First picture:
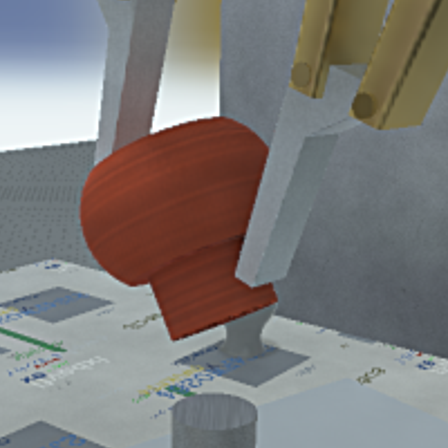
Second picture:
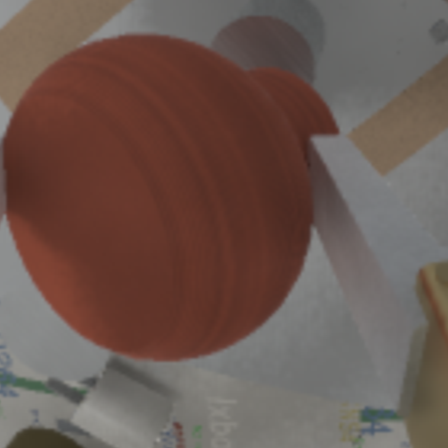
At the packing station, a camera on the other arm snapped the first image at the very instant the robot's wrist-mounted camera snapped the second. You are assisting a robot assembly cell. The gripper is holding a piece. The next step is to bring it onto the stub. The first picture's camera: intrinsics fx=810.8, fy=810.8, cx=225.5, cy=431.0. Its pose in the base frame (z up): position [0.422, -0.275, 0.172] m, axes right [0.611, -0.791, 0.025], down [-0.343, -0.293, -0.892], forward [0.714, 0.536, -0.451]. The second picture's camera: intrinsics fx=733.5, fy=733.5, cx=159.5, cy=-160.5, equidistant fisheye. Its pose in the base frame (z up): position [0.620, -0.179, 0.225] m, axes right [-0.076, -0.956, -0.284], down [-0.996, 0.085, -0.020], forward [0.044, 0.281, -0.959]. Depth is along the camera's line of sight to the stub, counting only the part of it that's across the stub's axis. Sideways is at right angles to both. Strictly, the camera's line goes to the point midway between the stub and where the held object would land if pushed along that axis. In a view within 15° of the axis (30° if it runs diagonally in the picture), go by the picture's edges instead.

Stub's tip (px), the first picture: [214, 410]
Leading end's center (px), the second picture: [276, 144]
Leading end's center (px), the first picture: [225, 321]
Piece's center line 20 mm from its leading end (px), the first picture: [195, 243]
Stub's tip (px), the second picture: [259, 69]

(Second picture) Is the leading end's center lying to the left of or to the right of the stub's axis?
Right

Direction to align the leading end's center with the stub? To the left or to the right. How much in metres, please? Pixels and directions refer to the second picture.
Left, 0.009 m
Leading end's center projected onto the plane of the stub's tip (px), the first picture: [222, 425]
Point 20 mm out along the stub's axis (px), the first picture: [215, 340]
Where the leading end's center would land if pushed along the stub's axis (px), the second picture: [294, 93]
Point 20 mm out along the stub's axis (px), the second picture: [242, 99]
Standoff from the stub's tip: 0.028 m
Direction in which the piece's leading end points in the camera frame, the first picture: [0.35, 0.93, 0.09]

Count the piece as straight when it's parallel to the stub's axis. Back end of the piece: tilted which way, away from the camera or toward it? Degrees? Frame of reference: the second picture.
Away from the camera, 12°

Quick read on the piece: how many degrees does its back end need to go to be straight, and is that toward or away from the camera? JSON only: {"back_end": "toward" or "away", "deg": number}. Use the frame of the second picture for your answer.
{"back_end": "toward", "deg": 12}
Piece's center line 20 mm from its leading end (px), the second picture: [194, 180]

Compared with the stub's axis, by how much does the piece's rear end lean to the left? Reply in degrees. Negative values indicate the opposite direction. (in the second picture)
+28

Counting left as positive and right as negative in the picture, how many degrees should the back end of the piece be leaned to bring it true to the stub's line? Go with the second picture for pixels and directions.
-28°

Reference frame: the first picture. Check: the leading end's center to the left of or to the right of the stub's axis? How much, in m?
Right, 0.002 m

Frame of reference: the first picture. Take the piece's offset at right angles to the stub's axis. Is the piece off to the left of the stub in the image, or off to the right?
It's off to the right.
